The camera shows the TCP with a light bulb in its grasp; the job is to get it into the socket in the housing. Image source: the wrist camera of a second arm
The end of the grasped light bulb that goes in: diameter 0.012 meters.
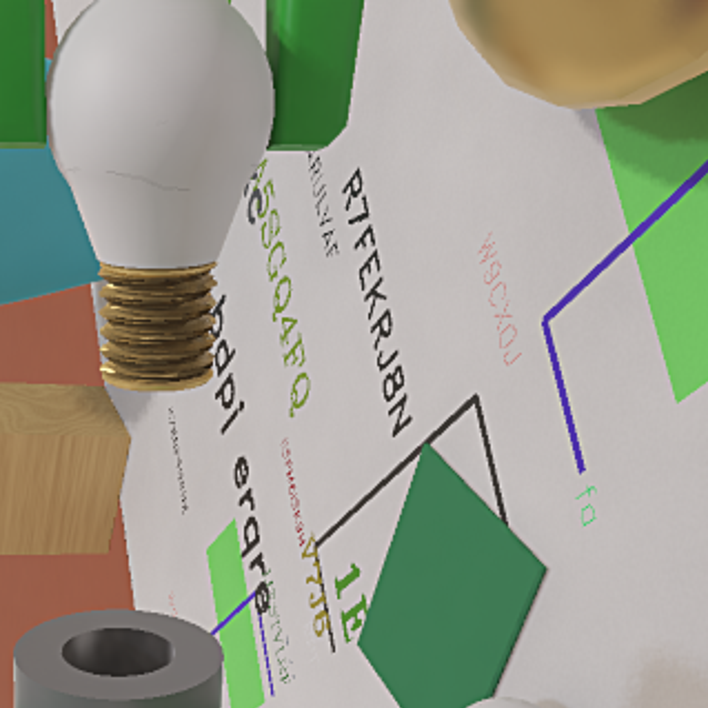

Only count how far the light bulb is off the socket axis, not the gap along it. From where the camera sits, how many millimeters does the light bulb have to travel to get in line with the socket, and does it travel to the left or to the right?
3.8 mm, to the left

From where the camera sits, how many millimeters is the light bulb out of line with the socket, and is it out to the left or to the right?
3.8 mm, to the right

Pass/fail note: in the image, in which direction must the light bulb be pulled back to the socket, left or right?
Left

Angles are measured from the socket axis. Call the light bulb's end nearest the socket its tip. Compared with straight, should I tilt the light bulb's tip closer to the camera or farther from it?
Closer to the camera.

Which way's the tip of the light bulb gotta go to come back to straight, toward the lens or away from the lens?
Toward

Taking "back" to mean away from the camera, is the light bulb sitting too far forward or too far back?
too far back

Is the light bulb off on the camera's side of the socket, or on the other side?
the other side

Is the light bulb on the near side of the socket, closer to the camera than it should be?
No
